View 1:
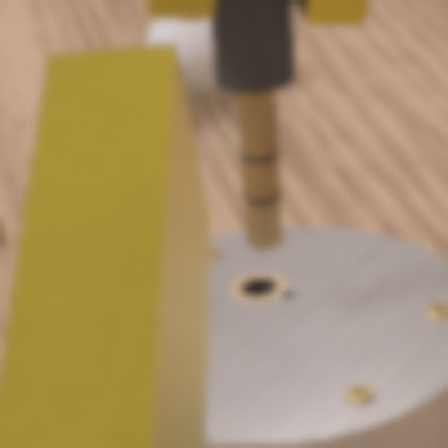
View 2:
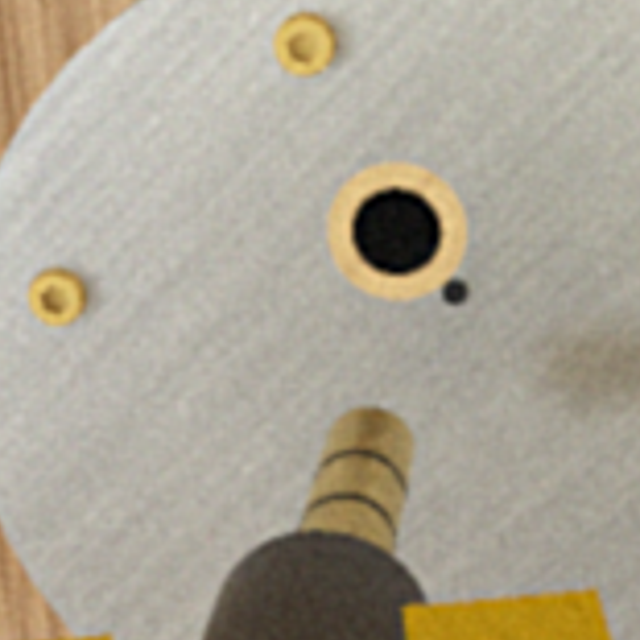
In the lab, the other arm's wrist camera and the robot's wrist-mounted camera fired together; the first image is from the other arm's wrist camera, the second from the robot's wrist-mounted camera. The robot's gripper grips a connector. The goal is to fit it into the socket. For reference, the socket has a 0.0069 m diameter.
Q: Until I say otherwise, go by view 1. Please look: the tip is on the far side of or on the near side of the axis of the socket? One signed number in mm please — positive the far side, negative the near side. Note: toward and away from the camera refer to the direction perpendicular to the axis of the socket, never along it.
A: -10.8
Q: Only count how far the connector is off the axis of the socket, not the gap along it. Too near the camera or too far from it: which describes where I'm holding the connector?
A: Too near the camera.
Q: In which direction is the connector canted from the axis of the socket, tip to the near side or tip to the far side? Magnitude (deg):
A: Near side, 1 deg
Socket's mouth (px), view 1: (259, 287)
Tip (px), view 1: (265, 244)
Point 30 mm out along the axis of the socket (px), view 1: (244, 134)
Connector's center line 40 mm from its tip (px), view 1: (252, 19)
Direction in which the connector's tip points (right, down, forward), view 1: [0.03, 0.94, 0.35]
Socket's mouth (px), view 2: (396, 232)
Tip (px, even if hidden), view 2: (371, 443)
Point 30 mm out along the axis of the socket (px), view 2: (340, 374)
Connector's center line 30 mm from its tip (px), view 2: (322, 631)
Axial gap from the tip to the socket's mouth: 14.4 mm
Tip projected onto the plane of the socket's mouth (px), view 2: (395, 372)
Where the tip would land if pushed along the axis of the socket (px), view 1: (272, 317)
